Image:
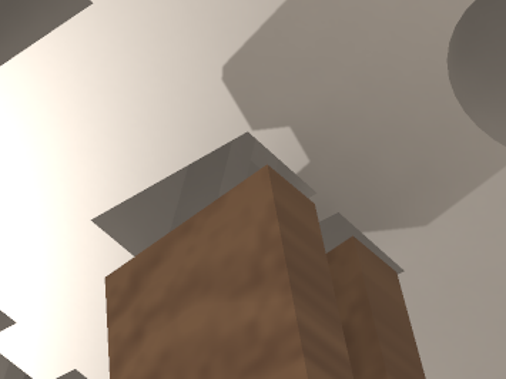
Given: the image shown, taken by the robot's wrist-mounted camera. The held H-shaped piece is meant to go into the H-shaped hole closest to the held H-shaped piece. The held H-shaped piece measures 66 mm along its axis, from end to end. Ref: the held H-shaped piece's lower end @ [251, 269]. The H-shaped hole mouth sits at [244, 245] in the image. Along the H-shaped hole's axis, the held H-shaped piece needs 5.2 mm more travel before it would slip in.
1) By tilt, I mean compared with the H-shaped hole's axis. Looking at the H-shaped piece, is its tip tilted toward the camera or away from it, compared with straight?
away
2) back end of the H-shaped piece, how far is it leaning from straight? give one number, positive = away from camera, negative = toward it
-5.9°
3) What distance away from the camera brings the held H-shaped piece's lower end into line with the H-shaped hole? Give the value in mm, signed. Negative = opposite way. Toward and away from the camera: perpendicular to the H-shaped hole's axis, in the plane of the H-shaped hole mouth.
+3.4
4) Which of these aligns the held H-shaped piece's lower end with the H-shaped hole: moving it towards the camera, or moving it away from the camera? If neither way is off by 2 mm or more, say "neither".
away
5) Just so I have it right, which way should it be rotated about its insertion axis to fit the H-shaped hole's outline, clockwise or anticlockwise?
Anticlockwise
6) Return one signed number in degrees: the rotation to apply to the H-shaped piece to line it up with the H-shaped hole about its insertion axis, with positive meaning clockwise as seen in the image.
-4.2
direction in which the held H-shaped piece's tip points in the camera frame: [-0.09, -0.50, 0.86]
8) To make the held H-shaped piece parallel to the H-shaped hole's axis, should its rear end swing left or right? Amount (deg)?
left, 16.3 degrees
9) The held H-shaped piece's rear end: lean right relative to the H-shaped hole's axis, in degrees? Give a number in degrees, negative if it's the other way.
+16.3
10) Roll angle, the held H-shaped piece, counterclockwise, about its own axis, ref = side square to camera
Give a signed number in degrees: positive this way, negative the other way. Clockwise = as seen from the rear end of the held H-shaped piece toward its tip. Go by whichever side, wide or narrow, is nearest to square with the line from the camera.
+33.1
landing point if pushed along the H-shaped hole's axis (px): [261, 222]
